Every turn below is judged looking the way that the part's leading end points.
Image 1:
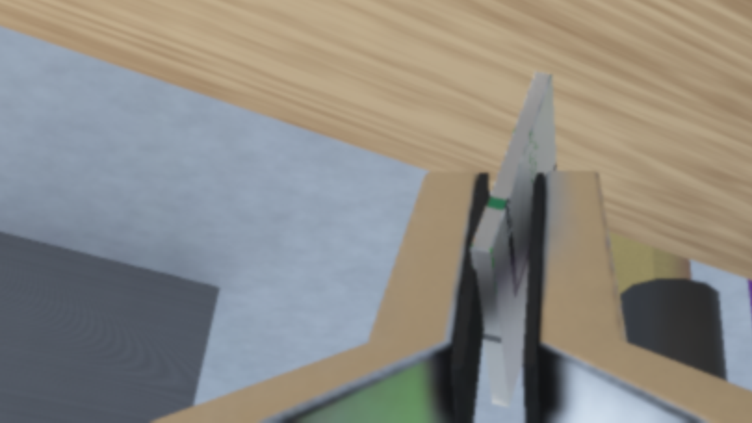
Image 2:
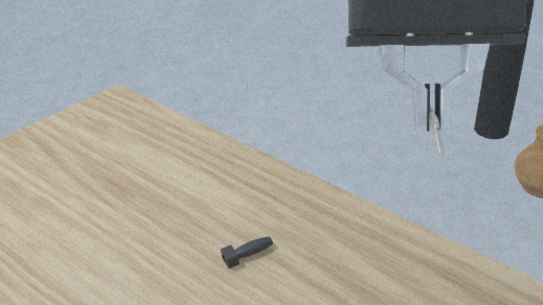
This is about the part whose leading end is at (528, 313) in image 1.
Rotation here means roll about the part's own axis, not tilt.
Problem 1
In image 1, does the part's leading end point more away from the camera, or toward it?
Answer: away
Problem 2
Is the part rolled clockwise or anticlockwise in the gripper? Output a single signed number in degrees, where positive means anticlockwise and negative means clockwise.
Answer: -14
